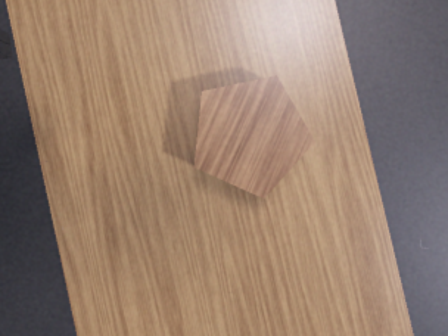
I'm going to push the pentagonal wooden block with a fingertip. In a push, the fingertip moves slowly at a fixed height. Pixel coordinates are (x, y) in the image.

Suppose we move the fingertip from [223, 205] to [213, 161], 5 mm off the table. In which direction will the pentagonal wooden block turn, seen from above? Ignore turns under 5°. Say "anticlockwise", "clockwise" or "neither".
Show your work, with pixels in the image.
In the image, it goes mostly up.
The center of mass is at [249, 135].
The push's line passes left of the center of mass.
Pushing up, left of the center of mass, turns it clockwise.
Answer: clockwise
